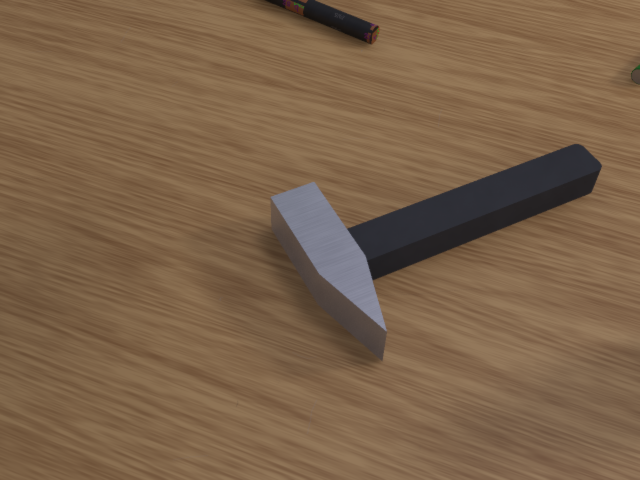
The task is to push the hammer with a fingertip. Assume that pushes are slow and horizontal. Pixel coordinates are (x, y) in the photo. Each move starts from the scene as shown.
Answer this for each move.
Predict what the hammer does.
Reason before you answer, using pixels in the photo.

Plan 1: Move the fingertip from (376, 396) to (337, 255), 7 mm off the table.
Center of mass: (341, 253)
Looking along the push, its line passes 1 mm left of the center of mass.
The fingertip meets that side 58° from head-on, so it slides along it, and the force ends up right of the center of mass.
That turns it counterclockwise.
Answer: It slides, and turns counterclockwise by about 25° (seen from above).

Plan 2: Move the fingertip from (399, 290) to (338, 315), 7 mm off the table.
Center of mass: (341, 253)
Looking along the push, its line passes 37 mm left of the center of mass.
Pushing on the left turns it clockwise.
Answer: It slides, and turns clockwise by about 25° (seen from above).
